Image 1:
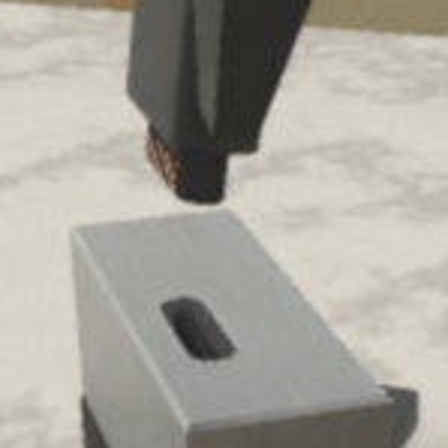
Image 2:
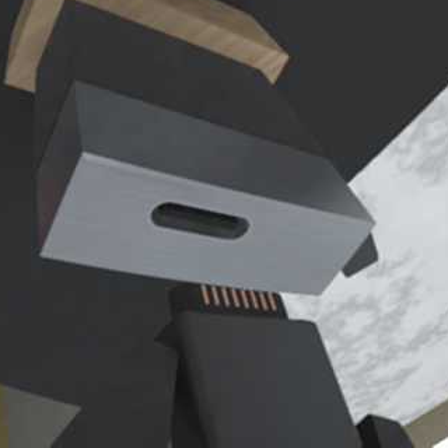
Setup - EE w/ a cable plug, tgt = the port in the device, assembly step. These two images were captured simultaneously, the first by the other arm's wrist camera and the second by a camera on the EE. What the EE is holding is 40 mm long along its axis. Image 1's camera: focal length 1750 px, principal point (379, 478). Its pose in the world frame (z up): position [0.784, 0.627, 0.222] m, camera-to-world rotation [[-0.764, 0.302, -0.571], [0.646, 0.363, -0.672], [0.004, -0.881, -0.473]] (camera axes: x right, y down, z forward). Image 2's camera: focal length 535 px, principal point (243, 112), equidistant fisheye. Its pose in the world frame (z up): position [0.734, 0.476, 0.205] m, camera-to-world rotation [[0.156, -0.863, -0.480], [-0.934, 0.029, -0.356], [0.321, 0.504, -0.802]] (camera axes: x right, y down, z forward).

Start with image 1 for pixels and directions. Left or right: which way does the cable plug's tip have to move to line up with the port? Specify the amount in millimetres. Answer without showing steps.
right, 0.7 mm

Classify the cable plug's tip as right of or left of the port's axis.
left

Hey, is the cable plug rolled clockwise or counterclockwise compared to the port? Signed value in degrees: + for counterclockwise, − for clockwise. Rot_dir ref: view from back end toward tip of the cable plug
0.0

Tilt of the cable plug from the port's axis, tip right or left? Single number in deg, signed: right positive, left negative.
-8.8

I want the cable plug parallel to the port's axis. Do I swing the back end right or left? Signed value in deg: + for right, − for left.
-8.8

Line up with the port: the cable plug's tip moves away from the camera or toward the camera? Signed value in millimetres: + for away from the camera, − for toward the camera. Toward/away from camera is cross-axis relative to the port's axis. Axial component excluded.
2.6

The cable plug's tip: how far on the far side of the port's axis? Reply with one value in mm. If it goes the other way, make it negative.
-2.6

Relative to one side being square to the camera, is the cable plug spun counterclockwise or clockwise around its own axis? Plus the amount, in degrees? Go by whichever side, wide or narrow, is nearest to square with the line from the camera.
counterclockwise, 15.9°

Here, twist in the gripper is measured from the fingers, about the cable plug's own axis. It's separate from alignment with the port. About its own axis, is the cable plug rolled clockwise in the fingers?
yes
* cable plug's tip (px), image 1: (183, 179)
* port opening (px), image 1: (196, 328)
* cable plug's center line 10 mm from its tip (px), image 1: (191, 101)
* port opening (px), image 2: (201, 222)
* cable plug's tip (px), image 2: (227, 296)
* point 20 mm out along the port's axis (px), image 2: (232, 296)
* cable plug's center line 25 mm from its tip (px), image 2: (266, 433)
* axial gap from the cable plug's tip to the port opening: 21.5 mm
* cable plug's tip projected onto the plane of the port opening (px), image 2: (194, 215)
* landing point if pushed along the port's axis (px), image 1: (191, 336)

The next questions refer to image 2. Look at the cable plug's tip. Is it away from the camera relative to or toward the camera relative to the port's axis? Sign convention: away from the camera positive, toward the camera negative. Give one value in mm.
-2.6

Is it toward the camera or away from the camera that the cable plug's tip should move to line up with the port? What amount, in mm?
away, 2.6 mm

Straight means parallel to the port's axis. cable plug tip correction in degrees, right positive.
-6.0

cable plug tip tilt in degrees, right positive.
6.0
